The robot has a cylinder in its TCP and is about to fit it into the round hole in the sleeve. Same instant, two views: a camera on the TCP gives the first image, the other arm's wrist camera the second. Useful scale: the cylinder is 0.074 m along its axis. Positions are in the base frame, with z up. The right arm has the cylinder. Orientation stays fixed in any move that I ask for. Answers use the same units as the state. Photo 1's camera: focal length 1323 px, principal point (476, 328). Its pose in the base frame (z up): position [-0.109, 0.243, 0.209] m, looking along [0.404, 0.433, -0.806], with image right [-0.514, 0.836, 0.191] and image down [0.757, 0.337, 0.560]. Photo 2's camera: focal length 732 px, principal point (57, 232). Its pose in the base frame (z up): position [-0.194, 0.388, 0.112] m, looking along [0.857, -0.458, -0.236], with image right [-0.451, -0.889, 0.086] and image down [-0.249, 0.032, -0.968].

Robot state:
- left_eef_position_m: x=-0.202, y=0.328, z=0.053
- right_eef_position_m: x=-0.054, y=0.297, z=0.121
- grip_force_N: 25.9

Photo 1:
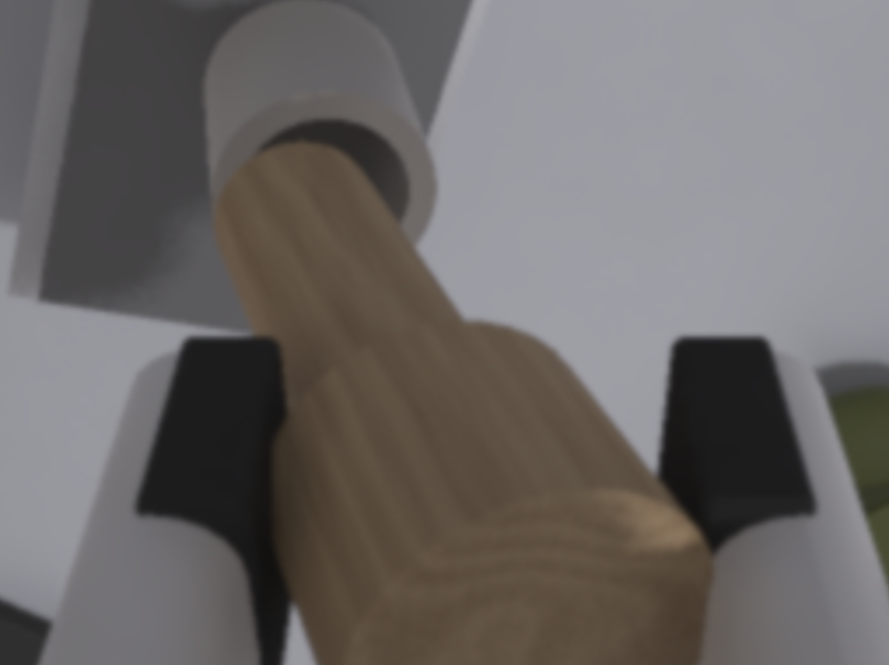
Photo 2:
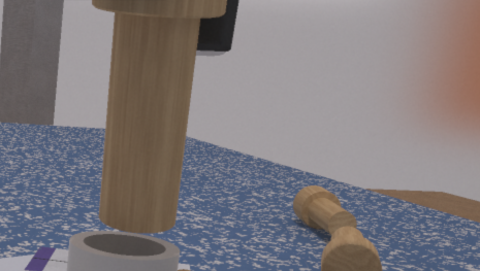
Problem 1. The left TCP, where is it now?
x=-0.202, y=0.328, z=0.053
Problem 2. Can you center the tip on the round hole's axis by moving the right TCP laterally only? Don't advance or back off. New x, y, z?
x=-0.055, y=0.301, z=0.121
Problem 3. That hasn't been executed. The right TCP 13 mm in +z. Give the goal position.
x=-0.054, y=0.297, z=0.134
